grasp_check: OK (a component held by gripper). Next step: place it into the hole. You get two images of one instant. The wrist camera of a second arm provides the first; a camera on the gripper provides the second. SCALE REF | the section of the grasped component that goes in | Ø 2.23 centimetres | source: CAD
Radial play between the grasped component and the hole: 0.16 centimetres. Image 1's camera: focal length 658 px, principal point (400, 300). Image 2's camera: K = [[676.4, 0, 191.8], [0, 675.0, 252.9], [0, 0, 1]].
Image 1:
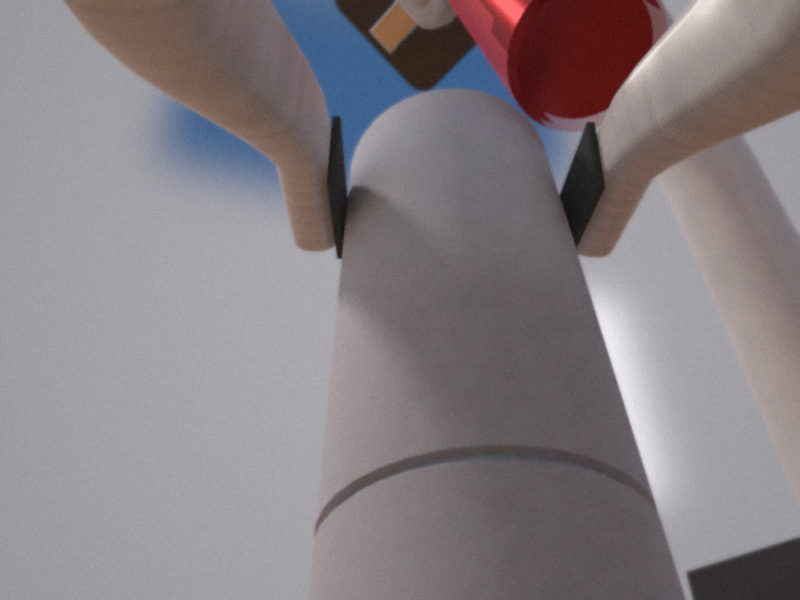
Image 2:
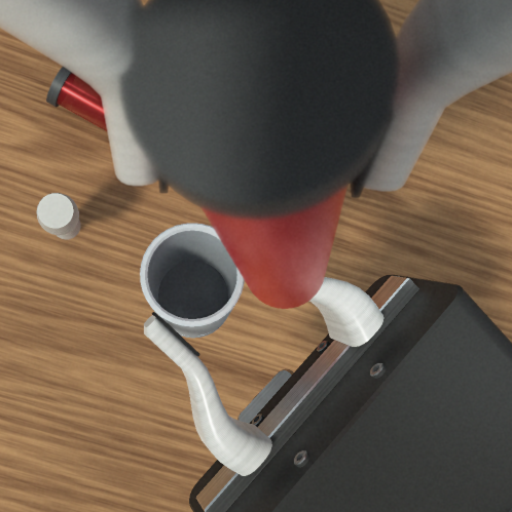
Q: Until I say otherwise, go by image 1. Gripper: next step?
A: Swing the component's back end 7° right and 4° towards the camera, pivoting on its tip. Shift the component 23 mm left and 11 mm away from the camera. Then slide it straight in.
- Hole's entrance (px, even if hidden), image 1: (448, 180)
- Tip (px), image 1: (589, 56)
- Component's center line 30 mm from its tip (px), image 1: (532, 5)
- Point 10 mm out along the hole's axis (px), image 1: (444, 146)
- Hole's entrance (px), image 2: (192, 273)
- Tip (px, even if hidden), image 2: (284, 269)
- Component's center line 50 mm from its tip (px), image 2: (279, 232)
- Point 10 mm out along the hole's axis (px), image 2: (192, 268)
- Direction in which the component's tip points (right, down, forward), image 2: [0.16, 0.17, 0.97]
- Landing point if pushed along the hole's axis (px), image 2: (283, 270)
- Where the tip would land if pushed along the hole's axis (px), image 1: (593, 65)
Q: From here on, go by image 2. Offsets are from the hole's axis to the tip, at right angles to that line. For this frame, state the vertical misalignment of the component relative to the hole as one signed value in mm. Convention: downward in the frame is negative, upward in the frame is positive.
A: +1 mm
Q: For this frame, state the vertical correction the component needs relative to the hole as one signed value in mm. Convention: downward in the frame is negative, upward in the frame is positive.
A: -1 mm
